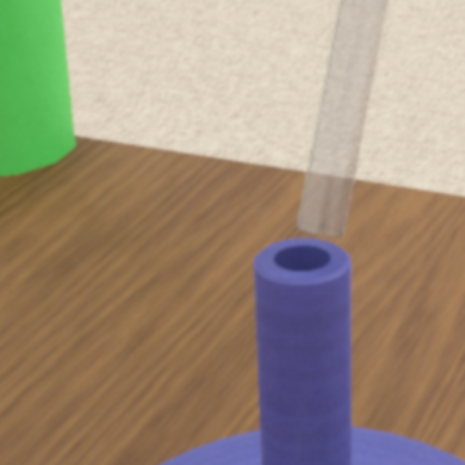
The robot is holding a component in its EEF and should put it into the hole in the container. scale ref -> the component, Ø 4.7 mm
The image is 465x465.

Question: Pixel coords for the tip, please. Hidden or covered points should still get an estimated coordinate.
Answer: (320, 230)
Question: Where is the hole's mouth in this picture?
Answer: (302, 258)
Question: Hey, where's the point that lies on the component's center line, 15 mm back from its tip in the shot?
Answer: (349, 78)
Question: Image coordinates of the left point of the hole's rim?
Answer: (273, 258)
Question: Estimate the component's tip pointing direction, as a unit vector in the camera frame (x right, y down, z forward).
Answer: [-0.20, 0.96, 0.20]
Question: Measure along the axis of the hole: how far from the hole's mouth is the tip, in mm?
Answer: 2.5 mm
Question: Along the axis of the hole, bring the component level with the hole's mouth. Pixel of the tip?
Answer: (320, 253)
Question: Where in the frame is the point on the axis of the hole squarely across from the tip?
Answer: (301, 234)
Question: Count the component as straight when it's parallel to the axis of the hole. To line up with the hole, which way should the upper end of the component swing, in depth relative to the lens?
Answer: Toward the lens
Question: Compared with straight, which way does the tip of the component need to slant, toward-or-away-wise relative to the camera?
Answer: Away from the camera
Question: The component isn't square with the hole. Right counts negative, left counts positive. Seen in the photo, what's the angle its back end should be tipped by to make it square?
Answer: 12°
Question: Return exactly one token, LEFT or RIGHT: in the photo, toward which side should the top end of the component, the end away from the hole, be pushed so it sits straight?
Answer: LEFT
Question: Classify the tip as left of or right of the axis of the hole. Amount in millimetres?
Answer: 1.8 mm right
